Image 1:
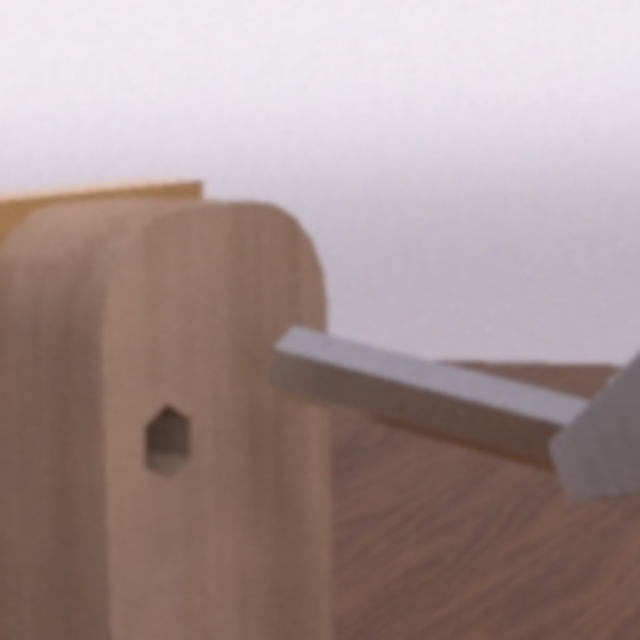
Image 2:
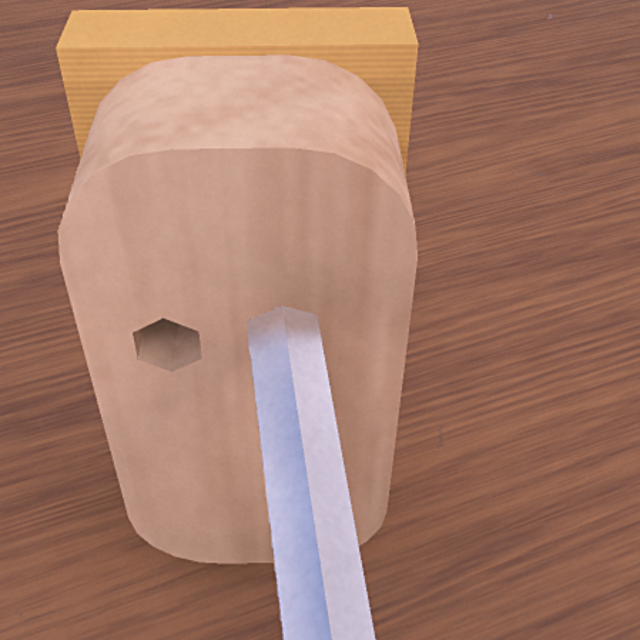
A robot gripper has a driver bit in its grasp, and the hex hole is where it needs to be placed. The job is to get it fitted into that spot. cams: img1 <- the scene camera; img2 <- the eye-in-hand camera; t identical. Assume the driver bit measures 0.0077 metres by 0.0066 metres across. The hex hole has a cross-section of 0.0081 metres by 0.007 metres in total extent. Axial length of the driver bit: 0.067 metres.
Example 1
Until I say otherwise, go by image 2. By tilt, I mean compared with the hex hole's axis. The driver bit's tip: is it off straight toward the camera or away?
Toward, by 9°.
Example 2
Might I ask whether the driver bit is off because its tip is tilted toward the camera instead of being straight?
Yes
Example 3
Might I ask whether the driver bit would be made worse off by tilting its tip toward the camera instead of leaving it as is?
Yes
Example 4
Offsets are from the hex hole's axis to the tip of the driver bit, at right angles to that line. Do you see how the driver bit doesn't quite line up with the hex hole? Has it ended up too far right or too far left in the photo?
It's ended up too far right.
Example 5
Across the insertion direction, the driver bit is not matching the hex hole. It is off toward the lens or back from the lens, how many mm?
Toward the lens, 9 mm.
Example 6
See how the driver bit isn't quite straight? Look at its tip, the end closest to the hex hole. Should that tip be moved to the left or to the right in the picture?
Right
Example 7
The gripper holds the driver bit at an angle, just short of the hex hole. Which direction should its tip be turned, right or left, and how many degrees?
Right, 7 degrees
